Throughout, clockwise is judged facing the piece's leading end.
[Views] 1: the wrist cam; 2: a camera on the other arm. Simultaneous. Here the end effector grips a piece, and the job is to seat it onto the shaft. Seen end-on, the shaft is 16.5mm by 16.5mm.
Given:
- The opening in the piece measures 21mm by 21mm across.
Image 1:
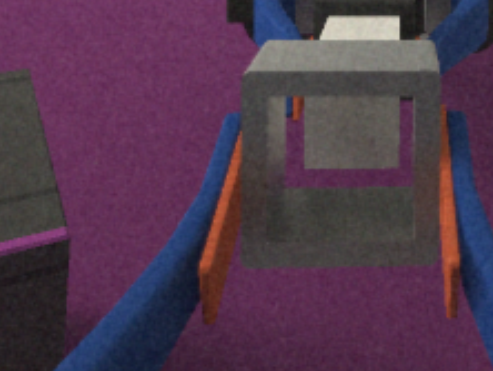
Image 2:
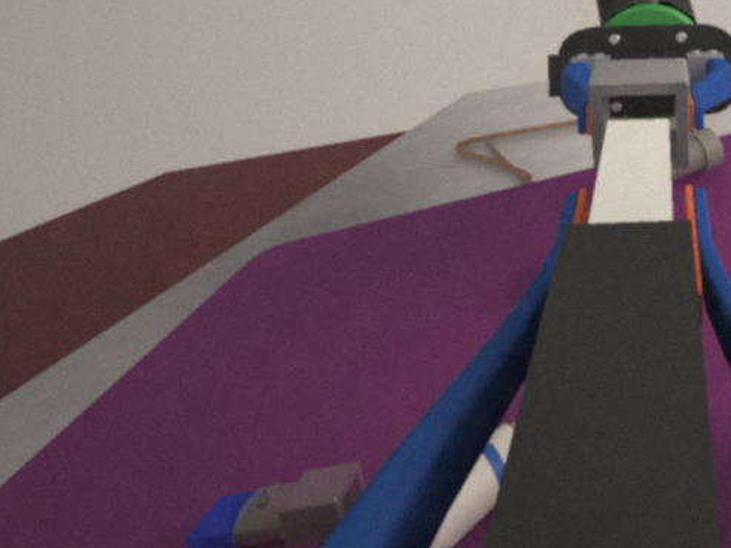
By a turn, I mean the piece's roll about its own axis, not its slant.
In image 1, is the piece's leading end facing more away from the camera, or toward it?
away

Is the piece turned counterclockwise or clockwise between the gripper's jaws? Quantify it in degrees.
0°
